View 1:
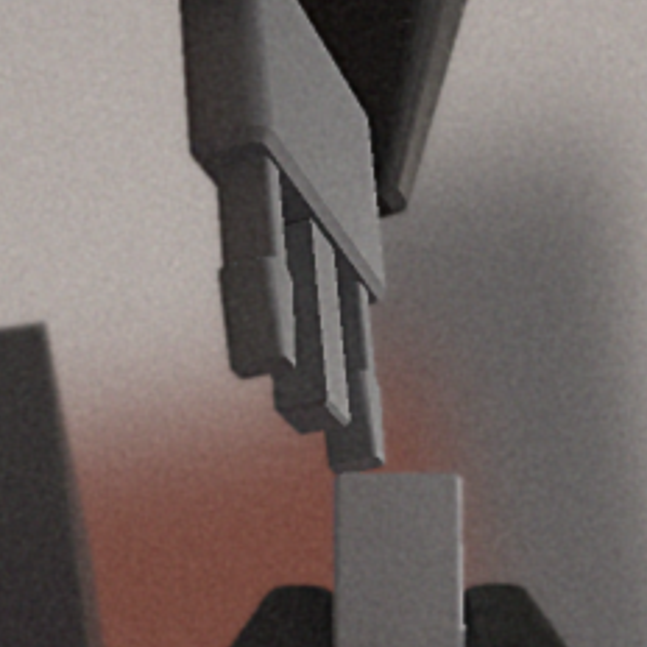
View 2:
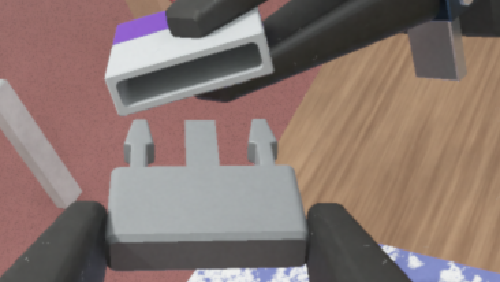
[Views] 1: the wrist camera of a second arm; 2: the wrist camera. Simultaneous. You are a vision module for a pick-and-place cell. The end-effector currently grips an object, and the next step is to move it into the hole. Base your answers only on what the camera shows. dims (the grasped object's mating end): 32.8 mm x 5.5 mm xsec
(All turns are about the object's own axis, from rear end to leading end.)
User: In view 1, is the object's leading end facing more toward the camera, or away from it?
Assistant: Toward
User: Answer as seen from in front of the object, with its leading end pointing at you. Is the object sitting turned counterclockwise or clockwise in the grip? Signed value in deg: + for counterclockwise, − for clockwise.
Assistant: 0
